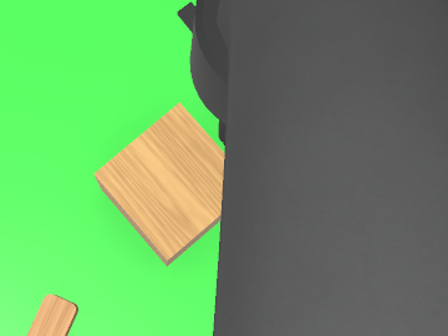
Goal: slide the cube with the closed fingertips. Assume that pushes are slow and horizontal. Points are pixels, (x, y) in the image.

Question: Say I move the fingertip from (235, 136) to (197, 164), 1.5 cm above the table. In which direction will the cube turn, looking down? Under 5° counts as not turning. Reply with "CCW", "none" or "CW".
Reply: none
